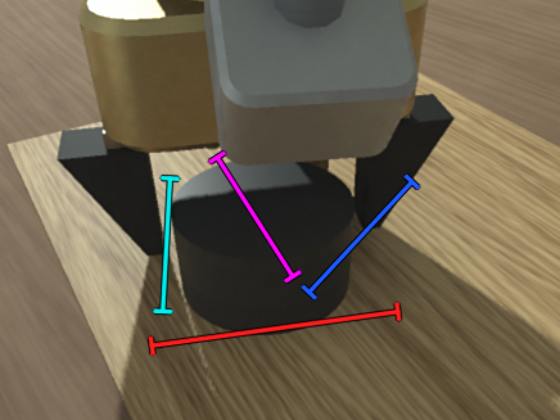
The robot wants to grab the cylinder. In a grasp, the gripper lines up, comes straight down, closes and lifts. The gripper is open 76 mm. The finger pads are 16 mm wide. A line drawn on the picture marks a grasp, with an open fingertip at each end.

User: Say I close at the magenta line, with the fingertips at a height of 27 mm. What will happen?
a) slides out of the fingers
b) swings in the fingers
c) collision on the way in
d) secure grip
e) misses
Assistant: d
